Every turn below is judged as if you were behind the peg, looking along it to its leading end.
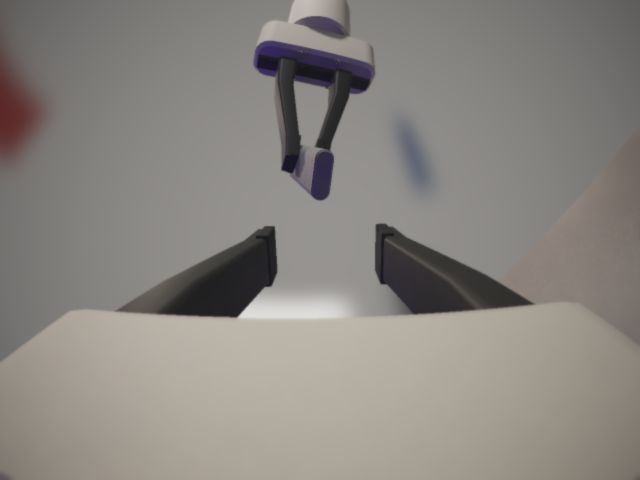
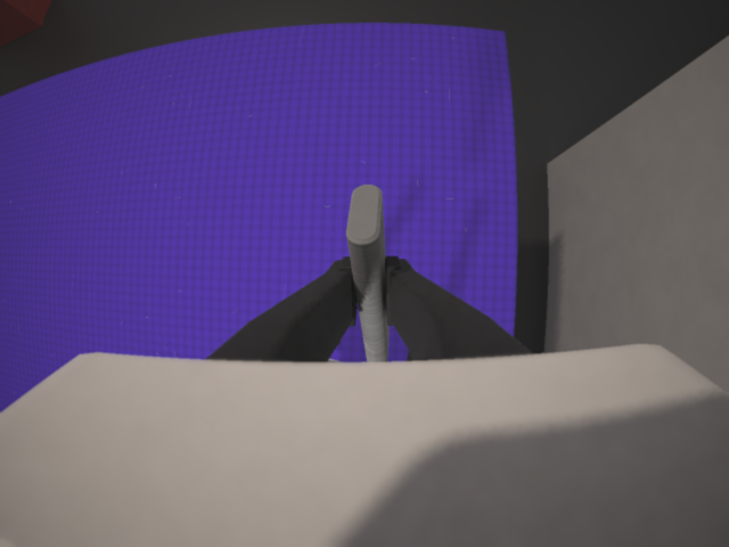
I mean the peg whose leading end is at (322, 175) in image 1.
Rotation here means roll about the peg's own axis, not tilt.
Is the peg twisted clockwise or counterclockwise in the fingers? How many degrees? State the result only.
clockwise, 4.5°
